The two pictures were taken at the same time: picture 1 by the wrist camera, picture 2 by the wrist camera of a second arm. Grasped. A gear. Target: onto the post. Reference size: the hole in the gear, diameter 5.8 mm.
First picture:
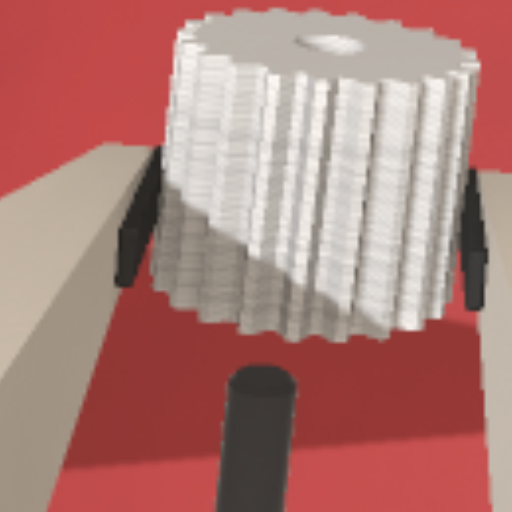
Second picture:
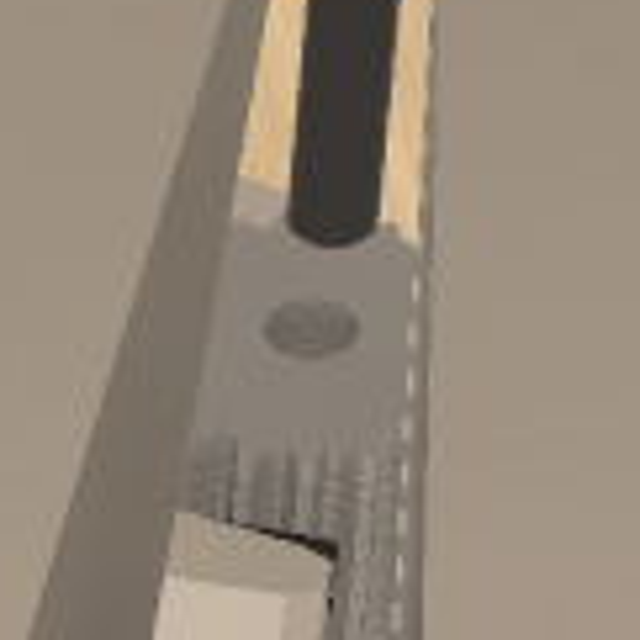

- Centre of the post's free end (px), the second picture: (331, 227)
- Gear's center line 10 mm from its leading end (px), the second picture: (298, 477)
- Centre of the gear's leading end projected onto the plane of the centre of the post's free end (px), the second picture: (323, 203)

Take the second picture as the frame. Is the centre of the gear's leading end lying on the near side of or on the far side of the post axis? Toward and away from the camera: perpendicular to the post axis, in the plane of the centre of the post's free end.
Far side

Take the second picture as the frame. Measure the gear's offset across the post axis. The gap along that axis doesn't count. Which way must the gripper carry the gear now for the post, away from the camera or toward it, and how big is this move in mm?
Toward the camera, 2.5 mm.

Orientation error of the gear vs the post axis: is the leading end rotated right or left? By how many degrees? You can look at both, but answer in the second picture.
0°

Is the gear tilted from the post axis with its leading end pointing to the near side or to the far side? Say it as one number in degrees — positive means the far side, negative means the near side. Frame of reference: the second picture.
-1
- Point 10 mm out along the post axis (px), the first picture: (276, 252)
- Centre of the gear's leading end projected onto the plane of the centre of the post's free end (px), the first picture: (291, 383)
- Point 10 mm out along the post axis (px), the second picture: (317, 383)
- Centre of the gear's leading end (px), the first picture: (302, 282)
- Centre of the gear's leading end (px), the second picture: (311, 327)
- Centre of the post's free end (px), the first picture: (263, 375)

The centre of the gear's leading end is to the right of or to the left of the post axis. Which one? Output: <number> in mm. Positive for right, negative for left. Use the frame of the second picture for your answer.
-0.7
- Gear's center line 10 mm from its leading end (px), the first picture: (316, 158)
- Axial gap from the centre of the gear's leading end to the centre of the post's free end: 8.1 mm

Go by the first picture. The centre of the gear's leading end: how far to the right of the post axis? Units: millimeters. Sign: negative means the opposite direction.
2.3

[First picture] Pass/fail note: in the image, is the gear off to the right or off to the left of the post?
Off to the right
